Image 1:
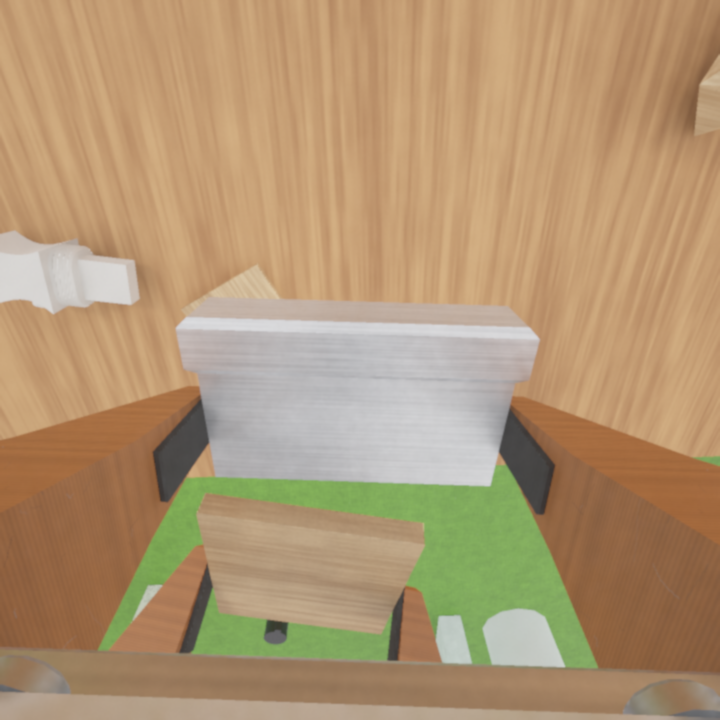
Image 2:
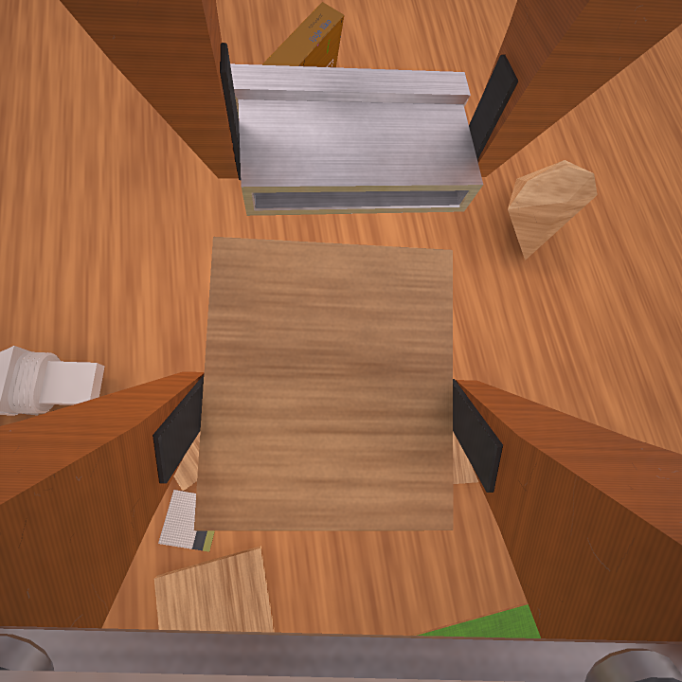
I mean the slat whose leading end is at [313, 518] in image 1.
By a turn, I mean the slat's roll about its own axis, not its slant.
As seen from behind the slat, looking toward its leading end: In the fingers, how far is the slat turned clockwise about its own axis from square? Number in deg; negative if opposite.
4
